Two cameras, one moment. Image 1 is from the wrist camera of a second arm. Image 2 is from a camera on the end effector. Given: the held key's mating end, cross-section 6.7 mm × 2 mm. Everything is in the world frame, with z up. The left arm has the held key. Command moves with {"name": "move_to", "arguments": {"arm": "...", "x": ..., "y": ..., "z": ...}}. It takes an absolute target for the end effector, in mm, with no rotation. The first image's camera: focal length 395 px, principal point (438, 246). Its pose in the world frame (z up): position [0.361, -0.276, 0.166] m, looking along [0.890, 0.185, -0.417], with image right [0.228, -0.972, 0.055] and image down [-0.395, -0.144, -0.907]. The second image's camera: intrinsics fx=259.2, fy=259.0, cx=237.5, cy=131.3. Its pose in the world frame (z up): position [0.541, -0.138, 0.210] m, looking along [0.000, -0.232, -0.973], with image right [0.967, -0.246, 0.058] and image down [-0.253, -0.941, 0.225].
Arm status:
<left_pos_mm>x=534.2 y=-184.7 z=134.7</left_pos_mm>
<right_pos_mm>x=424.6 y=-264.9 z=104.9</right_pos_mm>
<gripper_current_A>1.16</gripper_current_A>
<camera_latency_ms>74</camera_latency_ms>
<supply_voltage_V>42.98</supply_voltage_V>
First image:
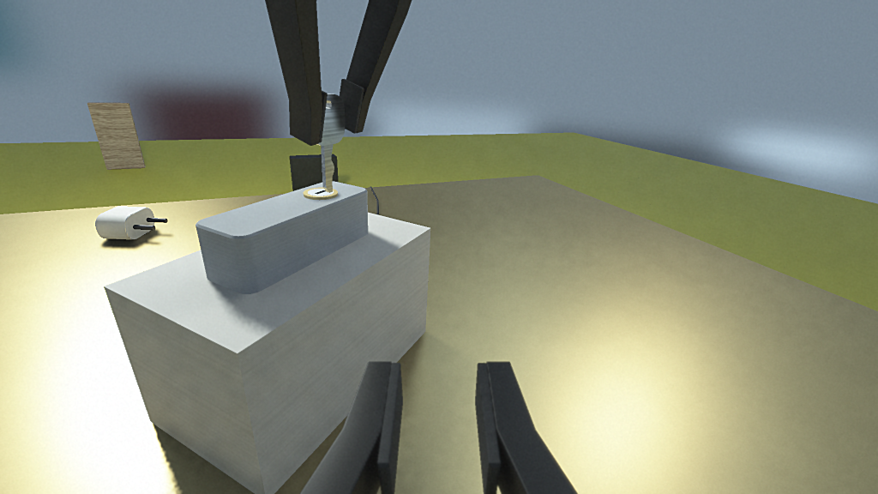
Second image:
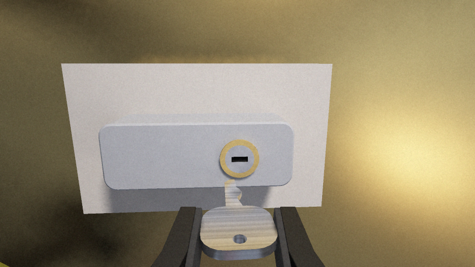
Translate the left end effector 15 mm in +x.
{"name": "move_to", "arguments": {"arm": "left", "x": 549.2, "y": -184.7, "z": 134.7}}
